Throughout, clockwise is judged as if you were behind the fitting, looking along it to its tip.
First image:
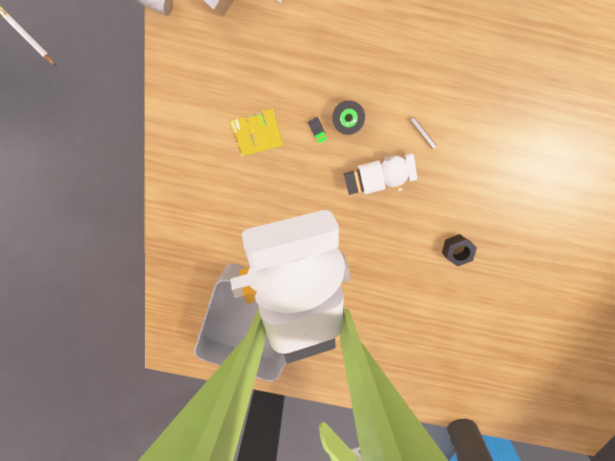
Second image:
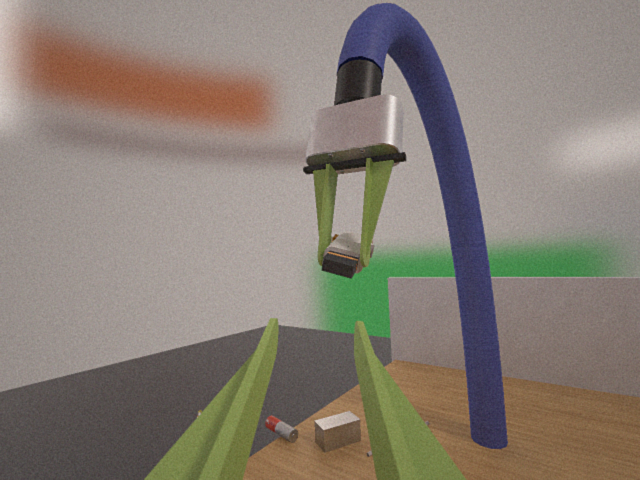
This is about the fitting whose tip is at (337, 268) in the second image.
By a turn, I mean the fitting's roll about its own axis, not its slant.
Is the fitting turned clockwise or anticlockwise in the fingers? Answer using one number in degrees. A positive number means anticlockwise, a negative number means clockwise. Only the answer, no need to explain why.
18

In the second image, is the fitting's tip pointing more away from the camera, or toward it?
toward
